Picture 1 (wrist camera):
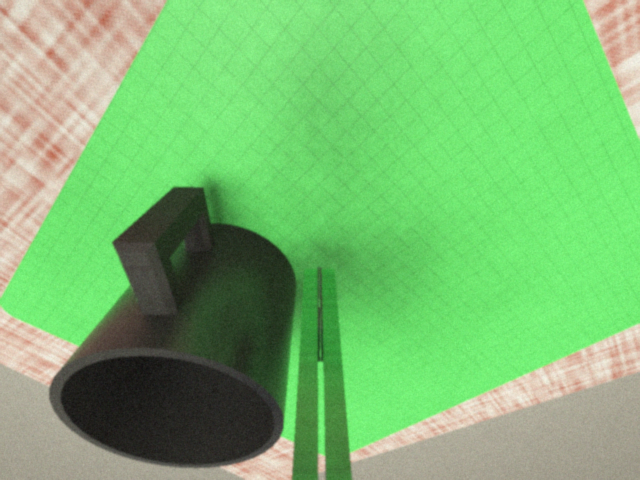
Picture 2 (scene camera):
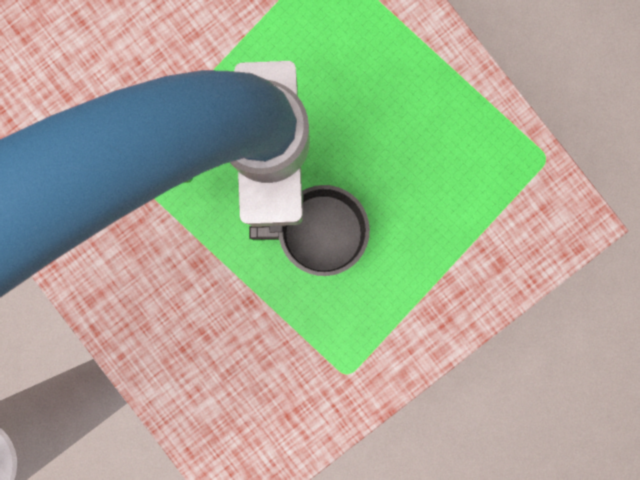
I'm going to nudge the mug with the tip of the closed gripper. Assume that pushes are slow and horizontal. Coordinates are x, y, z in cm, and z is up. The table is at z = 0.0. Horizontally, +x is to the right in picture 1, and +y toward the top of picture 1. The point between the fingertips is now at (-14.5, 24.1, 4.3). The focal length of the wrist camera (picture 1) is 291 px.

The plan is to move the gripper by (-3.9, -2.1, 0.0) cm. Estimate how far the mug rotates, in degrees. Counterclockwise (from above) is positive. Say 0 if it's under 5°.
0

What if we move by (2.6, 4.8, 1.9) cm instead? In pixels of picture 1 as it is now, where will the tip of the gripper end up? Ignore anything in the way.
(422, 188)

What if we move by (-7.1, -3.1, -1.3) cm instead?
(173, 316)

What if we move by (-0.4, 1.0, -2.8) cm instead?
(310, 226)

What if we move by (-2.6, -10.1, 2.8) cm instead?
(268, 477)

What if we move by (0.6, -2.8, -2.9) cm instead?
(331, 287)

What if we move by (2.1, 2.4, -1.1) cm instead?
(373, 217)

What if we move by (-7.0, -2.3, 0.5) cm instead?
(153, 334)

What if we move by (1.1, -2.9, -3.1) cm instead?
(340, 288)
